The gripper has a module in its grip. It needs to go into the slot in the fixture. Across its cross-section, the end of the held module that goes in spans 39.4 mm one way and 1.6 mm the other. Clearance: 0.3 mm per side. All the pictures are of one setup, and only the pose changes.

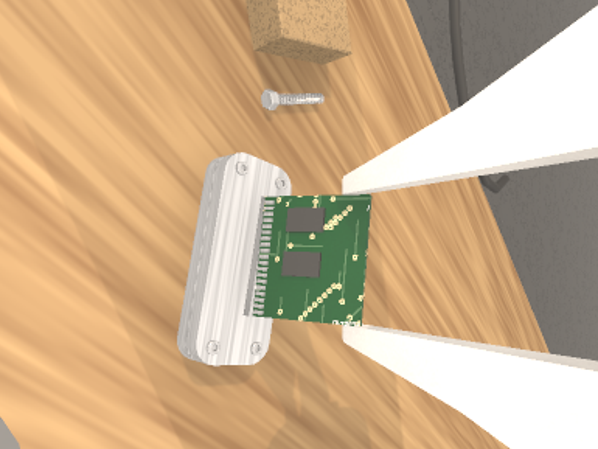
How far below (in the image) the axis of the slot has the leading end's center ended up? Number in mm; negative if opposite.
0
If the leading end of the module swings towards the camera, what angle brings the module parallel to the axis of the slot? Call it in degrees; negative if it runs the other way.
-18
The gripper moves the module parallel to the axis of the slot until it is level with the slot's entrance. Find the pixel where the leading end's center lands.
x=255, y=255

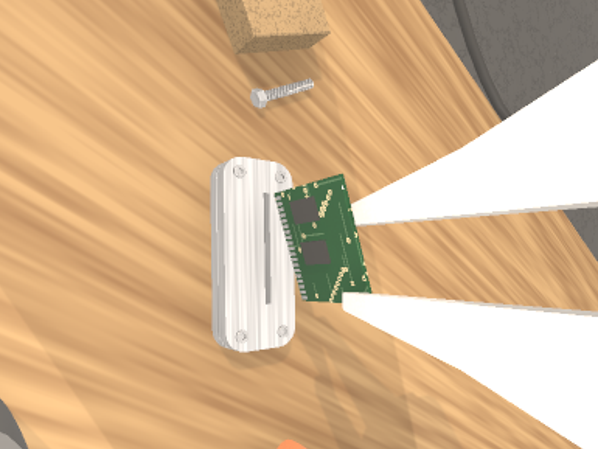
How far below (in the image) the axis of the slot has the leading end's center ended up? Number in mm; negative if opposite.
1
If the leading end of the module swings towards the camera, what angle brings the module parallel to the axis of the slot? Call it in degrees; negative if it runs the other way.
0
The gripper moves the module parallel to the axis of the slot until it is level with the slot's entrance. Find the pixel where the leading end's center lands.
x=279, y=248

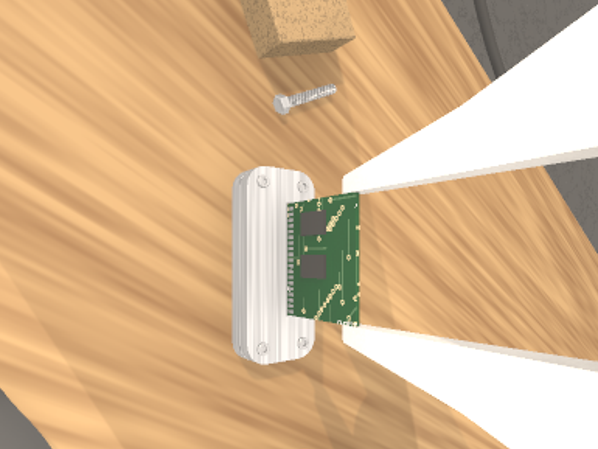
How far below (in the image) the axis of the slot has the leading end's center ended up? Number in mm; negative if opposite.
0
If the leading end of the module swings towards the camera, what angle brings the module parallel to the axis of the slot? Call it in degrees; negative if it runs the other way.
0
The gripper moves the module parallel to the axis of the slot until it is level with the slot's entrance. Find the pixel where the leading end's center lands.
x=289, y=259

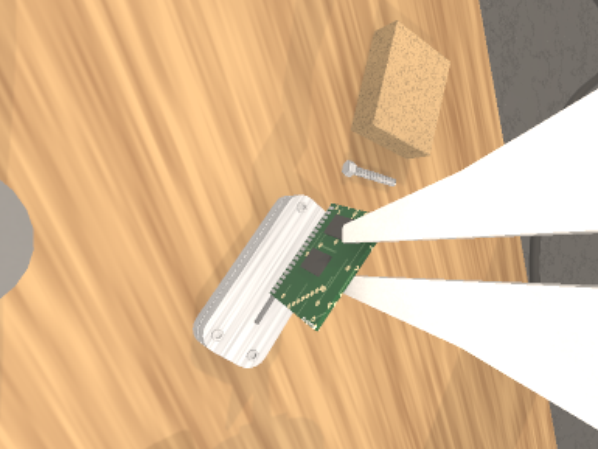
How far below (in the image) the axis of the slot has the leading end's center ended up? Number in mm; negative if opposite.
-12
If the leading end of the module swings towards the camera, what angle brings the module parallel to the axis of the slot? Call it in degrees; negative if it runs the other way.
4
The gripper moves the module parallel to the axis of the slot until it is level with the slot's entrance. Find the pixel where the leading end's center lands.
x=285, y=246
